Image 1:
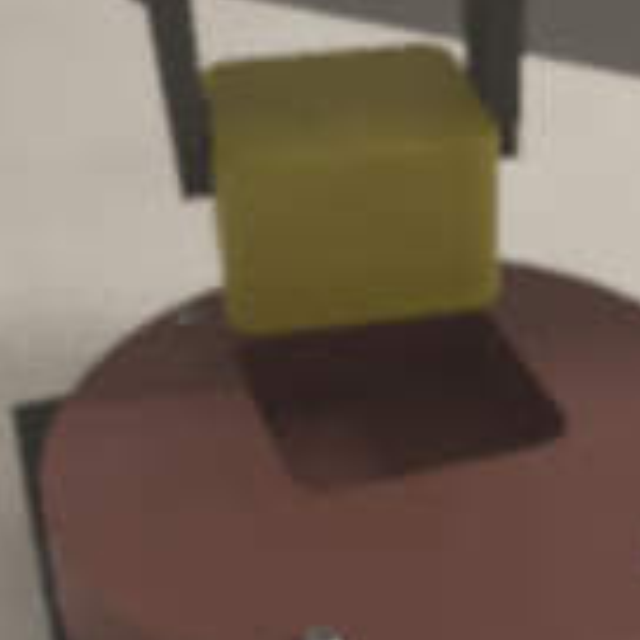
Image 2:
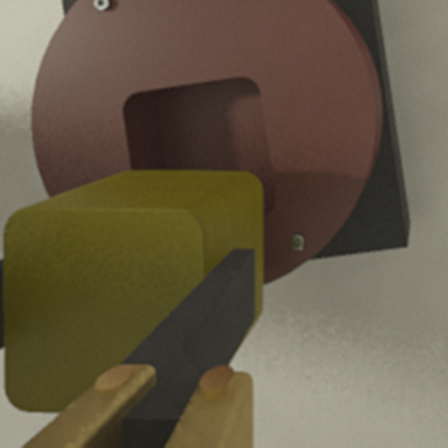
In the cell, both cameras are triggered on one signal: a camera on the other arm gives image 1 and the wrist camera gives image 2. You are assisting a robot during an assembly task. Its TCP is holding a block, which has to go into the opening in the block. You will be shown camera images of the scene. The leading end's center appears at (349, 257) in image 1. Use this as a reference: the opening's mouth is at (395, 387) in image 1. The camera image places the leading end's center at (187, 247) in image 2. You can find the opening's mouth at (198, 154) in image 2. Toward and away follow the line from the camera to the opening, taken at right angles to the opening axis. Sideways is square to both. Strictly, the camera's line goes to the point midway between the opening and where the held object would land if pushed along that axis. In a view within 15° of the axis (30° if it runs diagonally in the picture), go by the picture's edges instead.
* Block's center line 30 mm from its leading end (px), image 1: (343, 114)
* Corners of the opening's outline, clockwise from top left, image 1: (228, 344), (474, 295), (581, 436), (298, 501)
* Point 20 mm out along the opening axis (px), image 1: (392, 292)
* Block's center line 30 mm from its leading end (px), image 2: (113, 304)
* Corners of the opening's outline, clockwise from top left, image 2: (119, 94), (257, 73), (278, 215), (140, 234)
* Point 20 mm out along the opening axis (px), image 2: (160, 169)
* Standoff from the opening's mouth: 12.8 mm
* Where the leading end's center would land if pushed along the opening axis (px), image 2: (209, 230)
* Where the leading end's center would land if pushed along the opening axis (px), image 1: (351, 314)
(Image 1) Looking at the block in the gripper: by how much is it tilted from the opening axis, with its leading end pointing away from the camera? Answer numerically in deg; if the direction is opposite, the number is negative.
0
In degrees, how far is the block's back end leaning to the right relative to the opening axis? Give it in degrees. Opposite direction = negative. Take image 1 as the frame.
0
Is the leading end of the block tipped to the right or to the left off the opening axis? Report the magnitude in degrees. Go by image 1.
0°
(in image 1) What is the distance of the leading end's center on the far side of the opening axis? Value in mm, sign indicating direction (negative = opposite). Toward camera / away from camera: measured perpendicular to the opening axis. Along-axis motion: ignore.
25.9
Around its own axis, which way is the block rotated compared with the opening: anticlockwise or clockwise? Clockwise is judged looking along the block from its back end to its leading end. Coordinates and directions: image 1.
Clockwise
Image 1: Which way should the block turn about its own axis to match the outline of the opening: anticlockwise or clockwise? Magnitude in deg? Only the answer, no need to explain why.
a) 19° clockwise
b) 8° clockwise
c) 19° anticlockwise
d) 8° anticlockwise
d
